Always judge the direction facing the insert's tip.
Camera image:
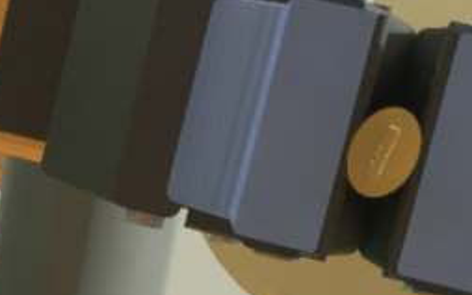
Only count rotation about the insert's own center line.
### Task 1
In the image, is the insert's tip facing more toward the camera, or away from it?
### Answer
toward
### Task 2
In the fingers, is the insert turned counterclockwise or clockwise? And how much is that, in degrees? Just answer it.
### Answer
clockwise, 11°
